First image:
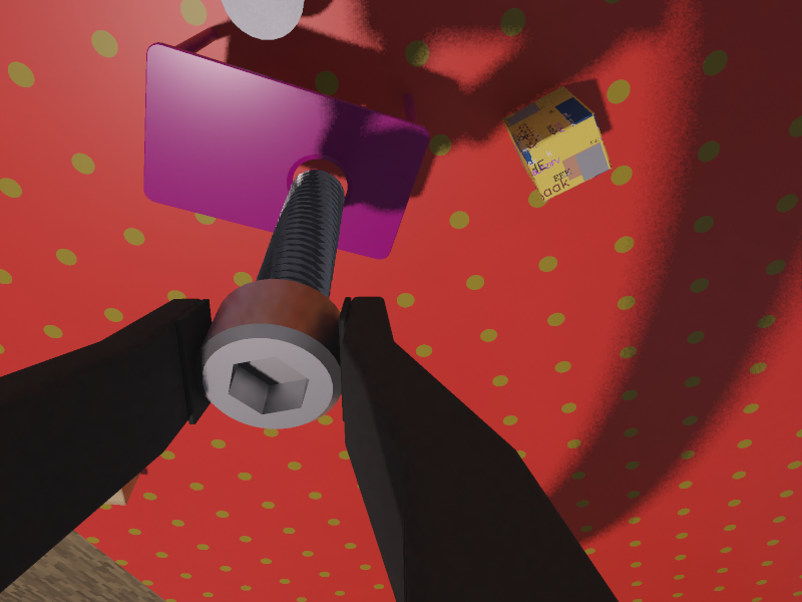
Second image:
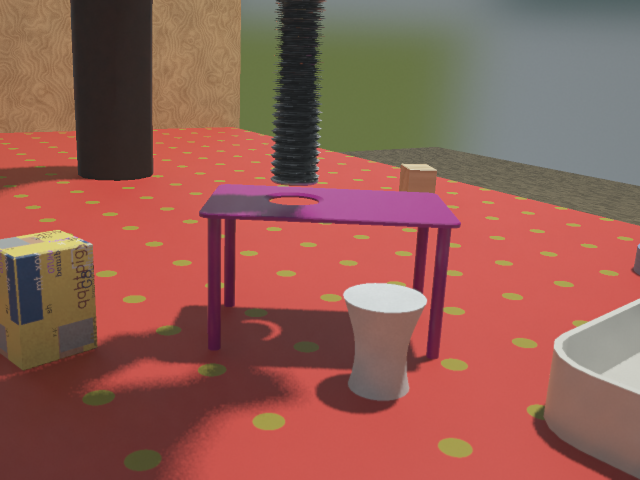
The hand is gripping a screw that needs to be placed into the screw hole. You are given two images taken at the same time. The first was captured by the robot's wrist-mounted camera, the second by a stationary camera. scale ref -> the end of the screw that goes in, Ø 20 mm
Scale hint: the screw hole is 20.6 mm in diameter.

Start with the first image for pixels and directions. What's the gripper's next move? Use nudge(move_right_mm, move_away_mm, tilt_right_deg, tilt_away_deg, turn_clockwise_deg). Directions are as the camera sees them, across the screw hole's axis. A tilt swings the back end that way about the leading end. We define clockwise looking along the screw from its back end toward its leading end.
nudge(0.0, -0.1, 0, 0, 0)
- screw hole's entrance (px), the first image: (319, 186)
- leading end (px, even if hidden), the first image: (317, 194)
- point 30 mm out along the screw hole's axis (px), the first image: (310, 224)
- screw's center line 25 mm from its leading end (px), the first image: (309, 226)
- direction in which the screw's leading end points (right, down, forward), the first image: [-0.03, -0.59, 0.81]
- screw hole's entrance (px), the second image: (293, 198)
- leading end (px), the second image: (294, 181)
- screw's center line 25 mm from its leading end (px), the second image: (296, 119)
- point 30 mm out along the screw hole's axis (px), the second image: (296, 123)
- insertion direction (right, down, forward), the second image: [-0.04, 0.96, 0.27]
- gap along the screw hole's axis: 6.9 mm
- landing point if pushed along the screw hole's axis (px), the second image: (294, 198)
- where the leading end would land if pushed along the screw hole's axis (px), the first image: (319, 186)
